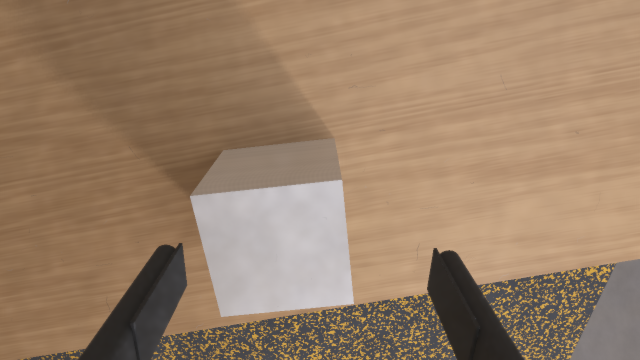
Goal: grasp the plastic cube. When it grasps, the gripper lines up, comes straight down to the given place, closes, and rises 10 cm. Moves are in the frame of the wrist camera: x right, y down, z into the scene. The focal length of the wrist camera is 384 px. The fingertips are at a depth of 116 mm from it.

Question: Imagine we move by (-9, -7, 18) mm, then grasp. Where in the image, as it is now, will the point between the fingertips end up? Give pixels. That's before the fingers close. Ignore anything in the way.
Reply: (283, 234)

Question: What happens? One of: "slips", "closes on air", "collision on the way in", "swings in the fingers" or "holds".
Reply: holds
